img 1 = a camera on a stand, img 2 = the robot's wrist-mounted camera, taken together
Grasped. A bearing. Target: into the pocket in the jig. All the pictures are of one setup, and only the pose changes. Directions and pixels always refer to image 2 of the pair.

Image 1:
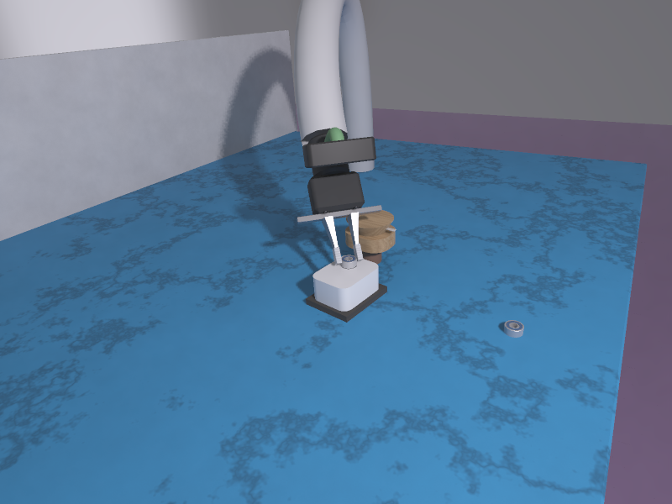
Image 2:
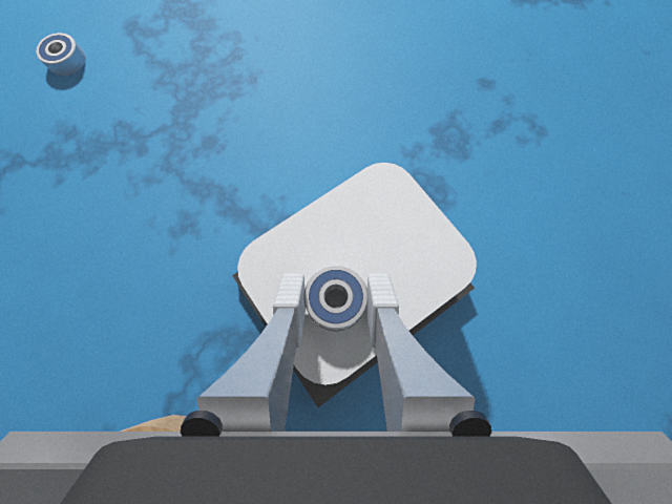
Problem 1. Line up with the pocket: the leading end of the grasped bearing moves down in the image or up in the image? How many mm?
0.0 mm
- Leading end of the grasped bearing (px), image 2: (335, 300)

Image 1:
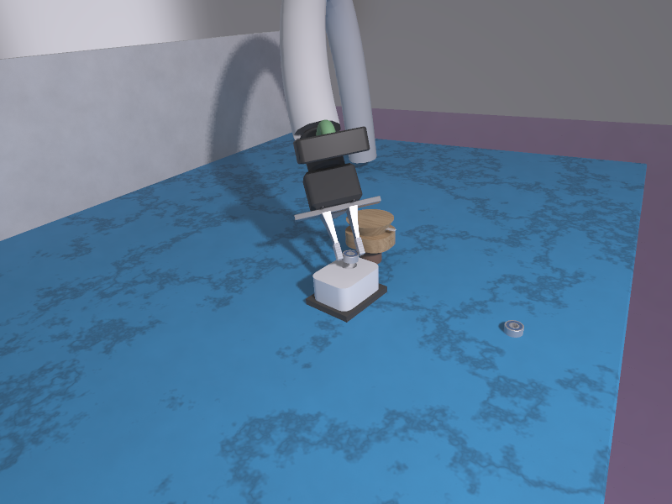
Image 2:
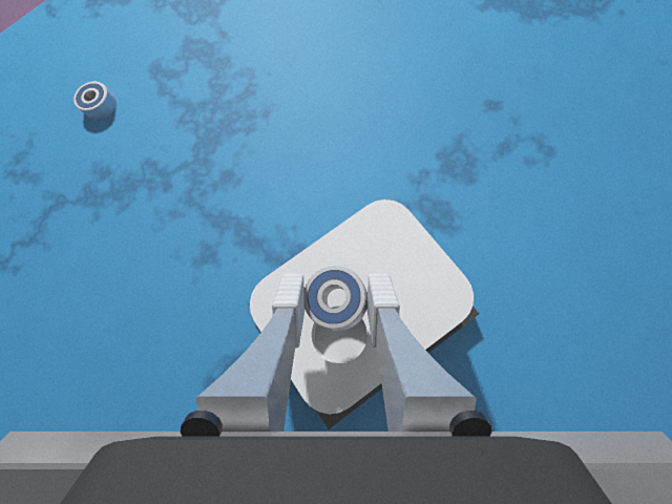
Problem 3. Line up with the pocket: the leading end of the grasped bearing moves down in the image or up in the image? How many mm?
Down, 9.2 mm
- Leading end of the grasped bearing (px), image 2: (338, 299)

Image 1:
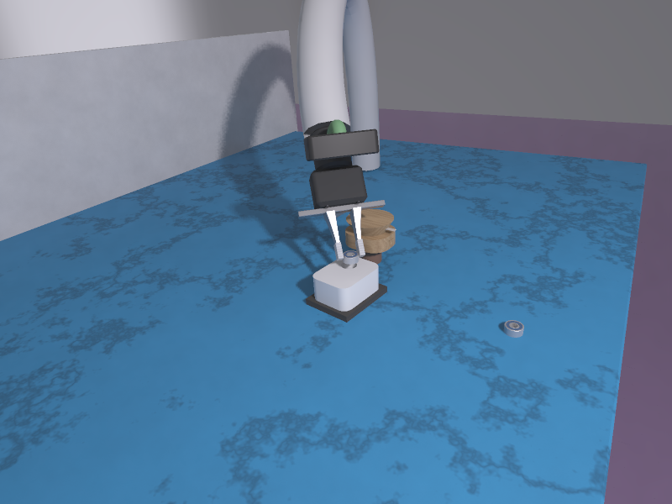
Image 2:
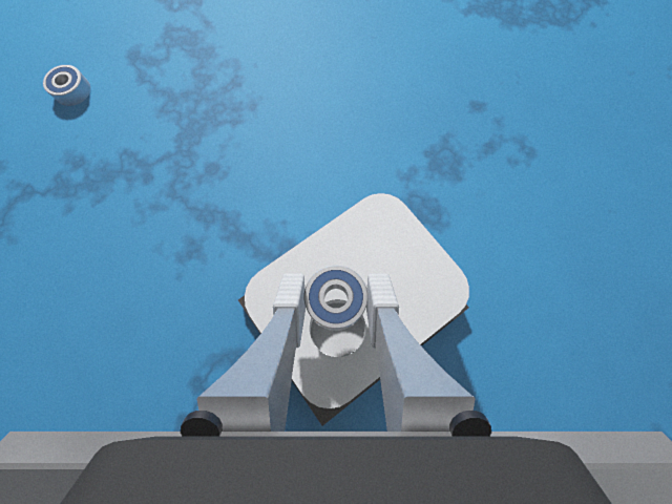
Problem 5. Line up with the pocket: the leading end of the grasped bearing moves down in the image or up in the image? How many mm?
Down, 7.2 mm
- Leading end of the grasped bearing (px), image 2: (335, 300)

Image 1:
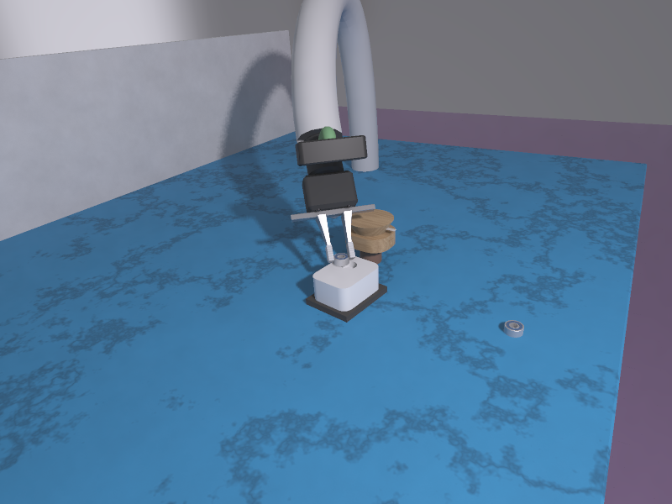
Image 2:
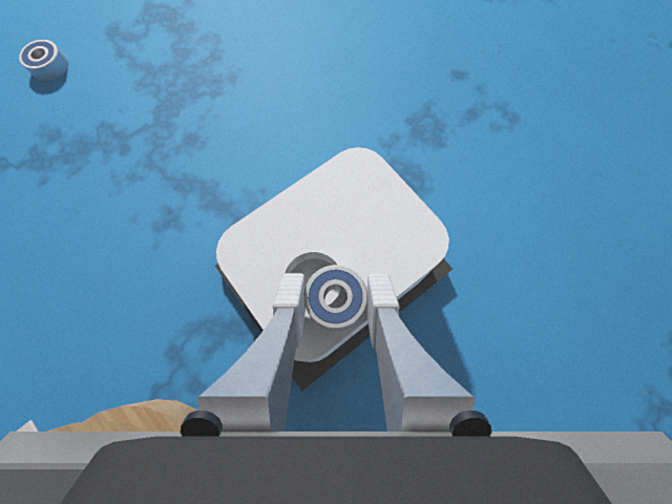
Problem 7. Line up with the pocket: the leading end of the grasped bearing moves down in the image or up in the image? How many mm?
Up, 6.3 mm
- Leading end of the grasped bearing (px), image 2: (336, 300)
